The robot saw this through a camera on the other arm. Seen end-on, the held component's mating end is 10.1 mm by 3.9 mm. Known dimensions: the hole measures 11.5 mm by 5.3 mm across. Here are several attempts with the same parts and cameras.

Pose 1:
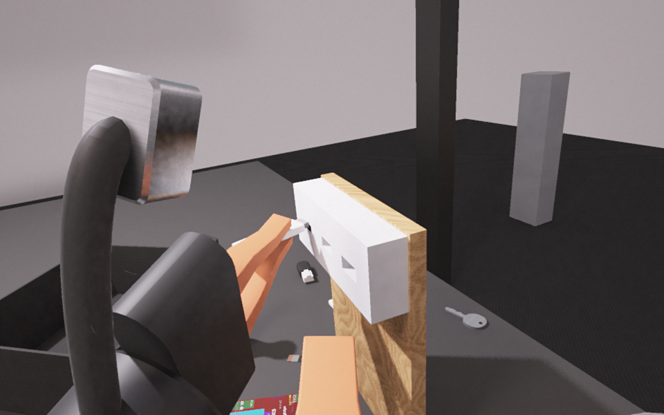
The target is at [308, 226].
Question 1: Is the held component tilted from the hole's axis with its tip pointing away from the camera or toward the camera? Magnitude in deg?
17° away
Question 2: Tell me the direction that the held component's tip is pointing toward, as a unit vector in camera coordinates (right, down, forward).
[0.75, -0.31, 0.59]

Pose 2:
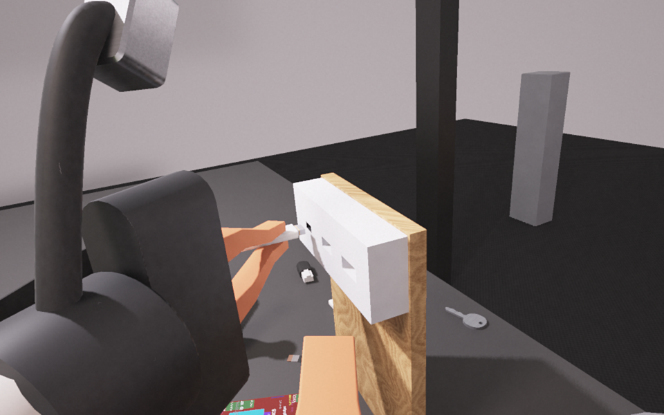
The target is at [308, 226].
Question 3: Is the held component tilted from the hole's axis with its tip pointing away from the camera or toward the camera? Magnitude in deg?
0°
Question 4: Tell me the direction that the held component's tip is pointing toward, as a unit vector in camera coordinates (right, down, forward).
[0.92, -0.21, 0.33]

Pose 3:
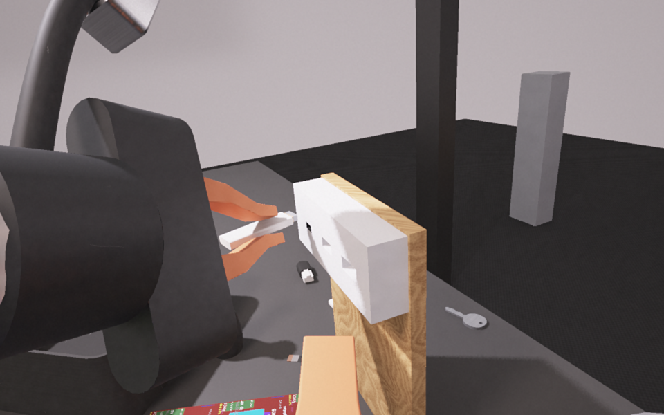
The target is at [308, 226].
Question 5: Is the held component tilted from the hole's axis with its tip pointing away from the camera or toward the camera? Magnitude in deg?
15° away
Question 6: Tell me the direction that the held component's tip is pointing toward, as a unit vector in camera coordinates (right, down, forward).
[0.76, -0.32, 0.56]

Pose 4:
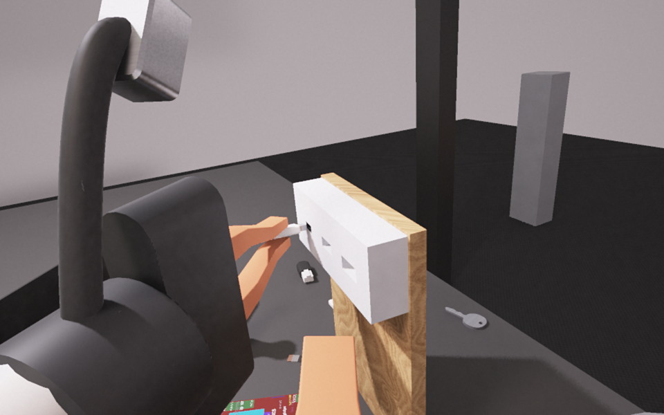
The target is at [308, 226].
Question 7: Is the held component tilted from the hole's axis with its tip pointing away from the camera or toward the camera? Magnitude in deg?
1° toward
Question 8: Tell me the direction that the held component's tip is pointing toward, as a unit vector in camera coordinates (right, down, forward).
[0.93, -0.20, 0.32]

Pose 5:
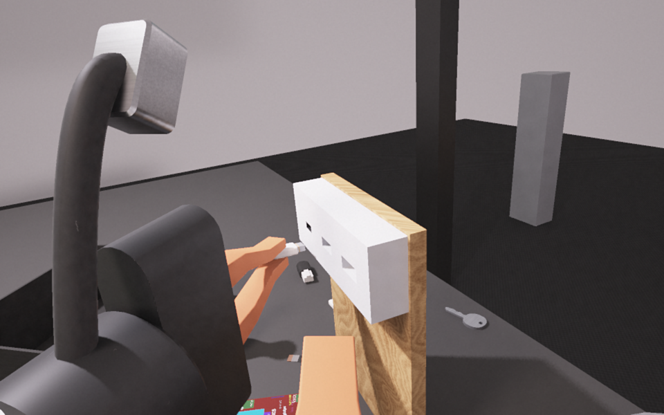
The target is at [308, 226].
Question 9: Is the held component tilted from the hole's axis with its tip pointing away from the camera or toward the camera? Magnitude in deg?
2° toward
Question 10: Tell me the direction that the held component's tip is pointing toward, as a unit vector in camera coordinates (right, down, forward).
[0.93, -0.19, 0.30]
